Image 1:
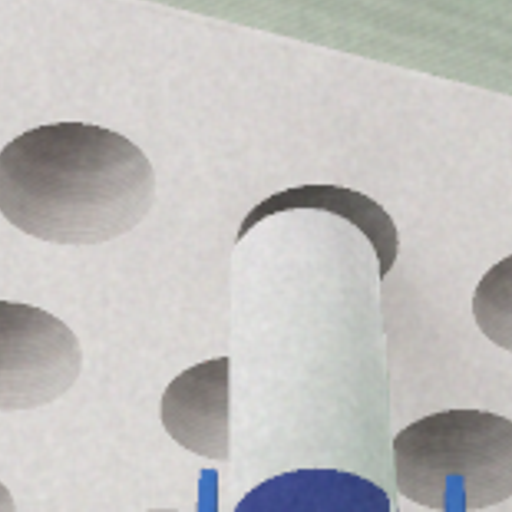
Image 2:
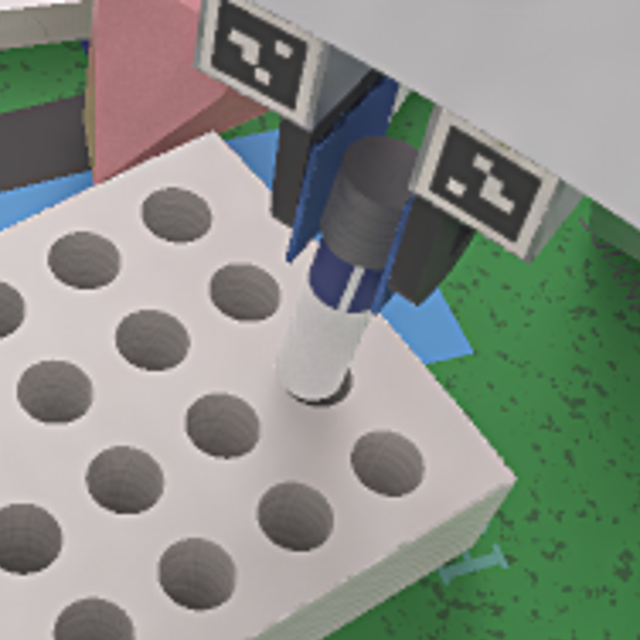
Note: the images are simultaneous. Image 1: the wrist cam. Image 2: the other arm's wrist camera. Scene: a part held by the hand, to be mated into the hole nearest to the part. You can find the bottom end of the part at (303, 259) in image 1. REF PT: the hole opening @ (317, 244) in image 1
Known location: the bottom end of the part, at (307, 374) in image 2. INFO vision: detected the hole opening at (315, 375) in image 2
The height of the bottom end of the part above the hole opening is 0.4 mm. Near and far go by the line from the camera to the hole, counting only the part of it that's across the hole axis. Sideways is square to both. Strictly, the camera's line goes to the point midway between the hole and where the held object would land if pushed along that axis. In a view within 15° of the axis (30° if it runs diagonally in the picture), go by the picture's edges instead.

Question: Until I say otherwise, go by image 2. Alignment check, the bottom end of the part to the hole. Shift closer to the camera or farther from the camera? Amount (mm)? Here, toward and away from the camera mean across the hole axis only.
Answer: Farther, 1 mm
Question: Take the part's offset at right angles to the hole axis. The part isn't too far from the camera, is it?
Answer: No, it isn't.
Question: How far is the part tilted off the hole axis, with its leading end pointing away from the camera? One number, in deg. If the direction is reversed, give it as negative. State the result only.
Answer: -3
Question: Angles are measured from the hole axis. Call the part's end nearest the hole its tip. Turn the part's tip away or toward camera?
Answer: away
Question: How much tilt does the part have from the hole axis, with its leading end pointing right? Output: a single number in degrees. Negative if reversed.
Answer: -1
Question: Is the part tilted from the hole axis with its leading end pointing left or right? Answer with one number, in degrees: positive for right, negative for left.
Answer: -1
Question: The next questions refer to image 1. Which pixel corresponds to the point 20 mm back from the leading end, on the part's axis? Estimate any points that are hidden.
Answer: (312, 478)
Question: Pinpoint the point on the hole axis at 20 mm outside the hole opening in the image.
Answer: (325, 472)
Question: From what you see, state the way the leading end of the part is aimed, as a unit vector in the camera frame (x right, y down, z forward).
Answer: [-0.02, -0.48, 0.87]
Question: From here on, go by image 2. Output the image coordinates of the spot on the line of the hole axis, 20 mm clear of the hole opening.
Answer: (342, 303)
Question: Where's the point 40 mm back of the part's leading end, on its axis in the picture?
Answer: (373, 214)
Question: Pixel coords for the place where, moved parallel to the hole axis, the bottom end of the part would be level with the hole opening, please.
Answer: (306, 375)
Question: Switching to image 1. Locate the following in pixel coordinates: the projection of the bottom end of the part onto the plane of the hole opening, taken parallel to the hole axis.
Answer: (302, 255)
